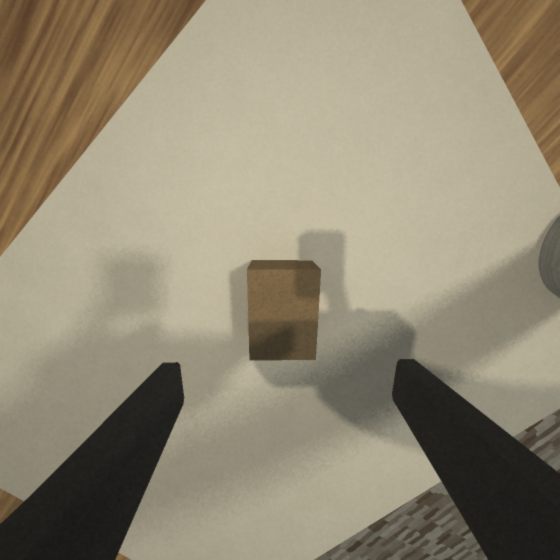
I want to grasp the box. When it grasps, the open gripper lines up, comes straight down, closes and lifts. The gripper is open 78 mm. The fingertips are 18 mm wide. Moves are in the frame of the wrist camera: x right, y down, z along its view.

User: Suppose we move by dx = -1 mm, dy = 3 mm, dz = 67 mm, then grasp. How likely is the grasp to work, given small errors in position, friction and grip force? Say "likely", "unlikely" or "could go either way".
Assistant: unlikely

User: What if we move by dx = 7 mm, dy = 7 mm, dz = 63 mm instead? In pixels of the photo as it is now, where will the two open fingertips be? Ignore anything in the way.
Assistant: (235, 347) and (355, 346)

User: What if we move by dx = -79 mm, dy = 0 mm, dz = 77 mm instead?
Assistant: (118, 332) and (229, 330)
